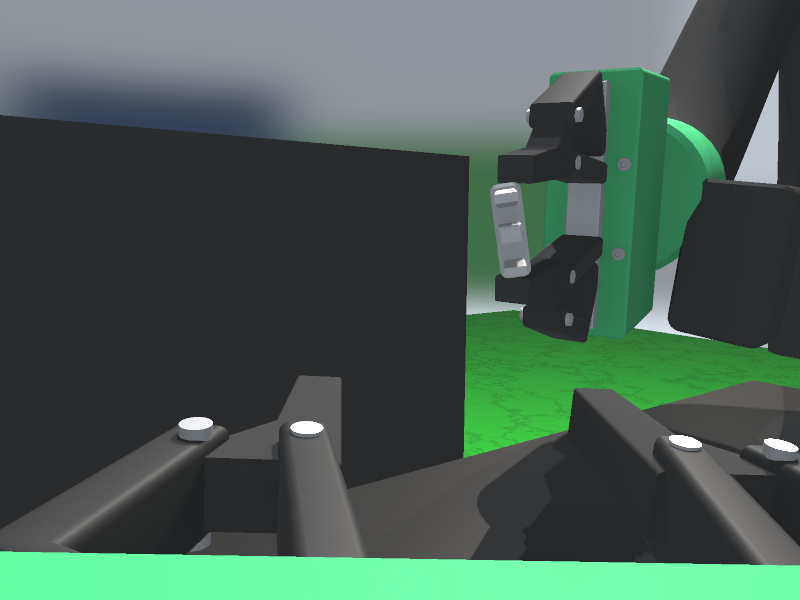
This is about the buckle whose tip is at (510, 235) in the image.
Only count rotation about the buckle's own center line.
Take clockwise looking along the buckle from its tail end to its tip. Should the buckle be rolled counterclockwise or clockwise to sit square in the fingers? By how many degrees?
Counterclockwise, 9°
